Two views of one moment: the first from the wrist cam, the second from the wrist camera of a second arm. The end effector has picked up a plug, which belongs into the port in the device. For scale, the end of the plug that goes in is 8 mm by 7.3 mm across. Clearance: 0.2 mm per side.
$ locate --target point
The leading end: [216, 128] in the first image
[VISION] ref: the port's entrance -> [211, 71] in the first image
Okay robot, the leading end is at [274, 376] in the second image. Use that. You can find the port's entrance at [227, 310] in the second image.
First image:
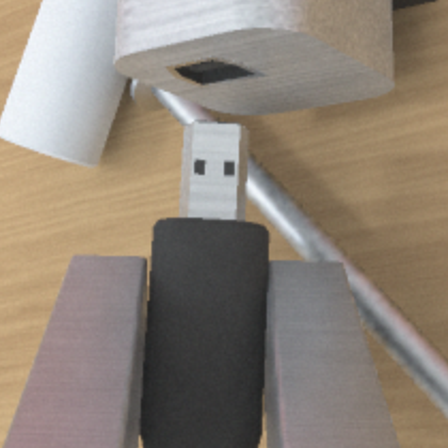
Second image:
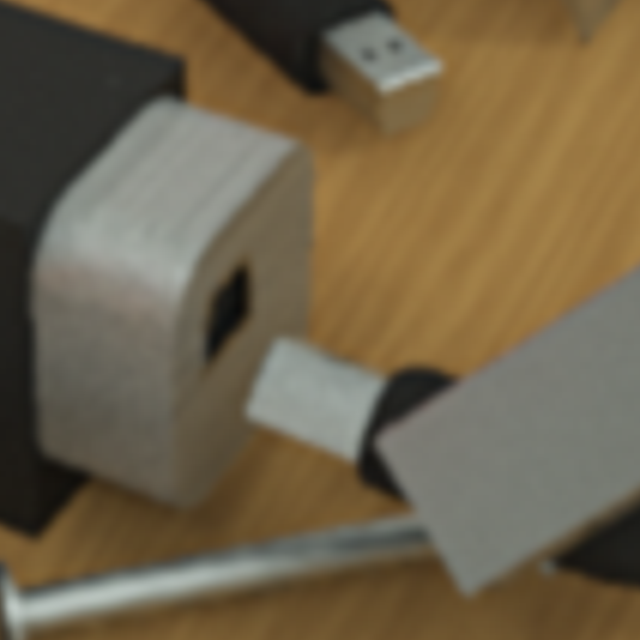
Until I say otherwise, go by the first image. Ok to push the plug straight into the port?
Not yet. Turn the plug 37 degrees counterclockwise, as seen from its rear end. Shift the plug 0.8 mm left and 4.3 mm closer to the camera. Then push it straight in.

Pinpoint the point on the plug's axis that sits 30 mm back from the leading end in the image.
[203, 382]

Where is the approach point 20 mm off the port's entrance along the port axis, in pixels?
[207, 236]

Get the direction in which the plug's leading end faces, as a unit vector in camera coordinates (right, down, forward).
[0.06, -0.95, 0.31]

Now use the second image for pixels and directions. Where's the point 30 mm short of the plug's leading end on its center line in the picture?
[575, 497]

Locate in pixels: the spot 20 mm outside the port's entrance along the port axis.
[427, 382]

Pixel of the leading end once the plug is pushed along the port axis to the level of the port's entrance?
[217, 355]

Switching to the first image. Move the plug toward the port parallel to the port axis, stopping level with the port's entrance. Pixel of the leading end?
[217, 82]

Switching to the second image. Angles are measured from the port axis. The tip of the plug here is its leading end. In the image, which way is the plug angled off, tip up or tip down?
Tip up

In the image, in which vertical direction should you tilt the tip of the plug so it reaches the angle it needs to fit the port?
Down
